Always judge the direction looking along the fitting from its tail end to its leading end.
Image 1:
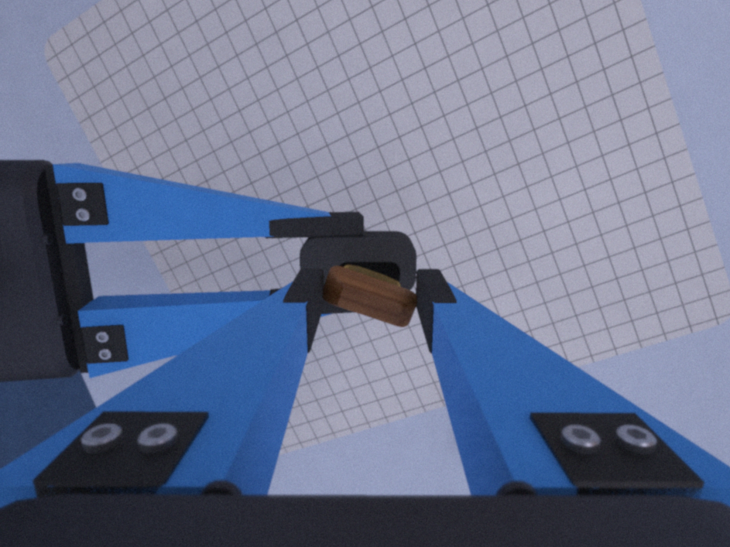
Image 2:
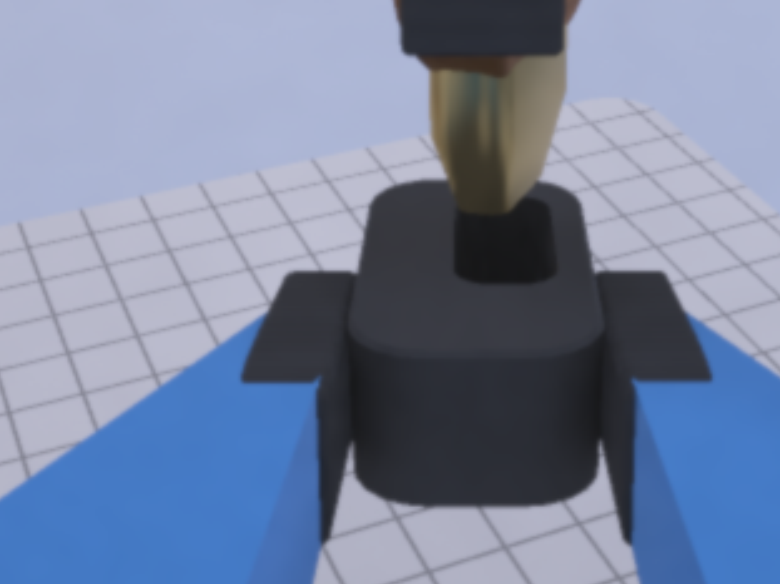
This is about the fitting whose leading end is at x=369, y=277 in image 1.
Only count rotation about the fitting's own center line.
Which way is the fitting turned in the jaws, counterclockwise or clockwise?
Clockwise

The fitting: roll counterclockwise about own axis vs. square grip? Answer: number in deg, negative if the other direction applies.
-19
